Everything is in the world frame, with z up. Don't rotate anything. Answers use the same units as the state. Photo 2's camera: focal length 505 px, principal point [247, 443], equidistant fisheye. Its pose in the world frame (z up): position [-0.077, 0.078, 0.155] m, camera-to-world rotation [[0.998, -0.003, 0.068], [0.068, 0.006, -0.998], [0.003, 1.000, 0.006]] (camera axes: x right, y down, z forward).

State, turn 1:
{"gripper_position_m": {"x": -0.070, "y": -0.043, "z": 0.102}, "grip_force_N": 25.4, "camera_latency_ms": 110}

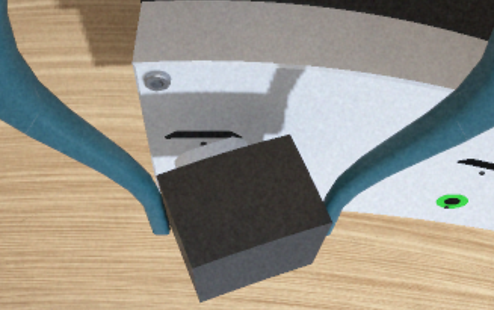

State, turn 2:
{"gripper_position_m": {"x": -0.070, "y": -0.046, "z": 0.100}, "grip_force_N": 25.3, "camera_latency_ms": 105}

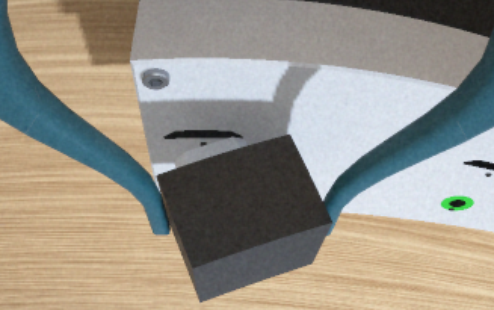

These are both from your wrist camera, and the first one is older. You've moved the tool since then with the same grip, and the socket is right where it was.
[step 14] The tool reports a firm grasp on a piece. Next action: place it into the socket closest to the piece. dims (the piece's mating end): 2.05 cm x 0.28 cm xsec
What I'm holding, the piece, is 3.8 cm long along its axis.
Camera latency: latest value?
105 ms
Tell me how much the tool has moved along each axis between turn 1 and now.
{"x": 0.000, "y": -0.003, "z": -0.002}
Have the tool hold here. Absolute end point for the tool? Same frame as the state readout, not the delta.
{"x": -0.070, "y": -0.046, "z": 0.100}
